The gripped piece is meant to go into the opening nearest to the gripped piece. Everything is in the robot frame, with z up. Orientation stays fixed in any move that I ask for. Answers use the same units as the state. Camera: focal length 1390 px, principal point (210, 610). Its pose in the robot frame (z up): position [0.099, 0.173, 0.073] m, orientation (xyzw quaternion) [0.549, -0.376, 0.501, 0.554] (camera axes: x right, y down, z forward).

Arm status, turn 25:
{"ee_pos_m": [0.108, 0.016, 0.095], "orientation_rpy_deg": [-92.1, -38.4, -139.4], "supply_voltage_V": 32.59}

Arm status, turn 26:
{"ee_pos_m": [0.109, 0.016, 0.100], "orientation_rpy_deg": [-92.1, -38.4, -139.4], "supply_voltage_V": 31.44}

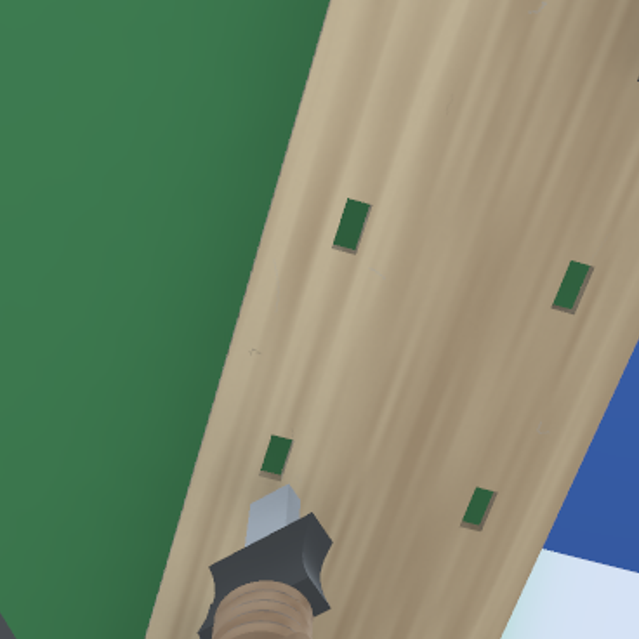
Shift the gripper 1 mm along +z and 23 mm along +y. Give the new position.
[0.109, 0.039, 0.101]

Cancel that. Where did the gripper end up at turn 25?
[0.108, 0.016, 0.095]
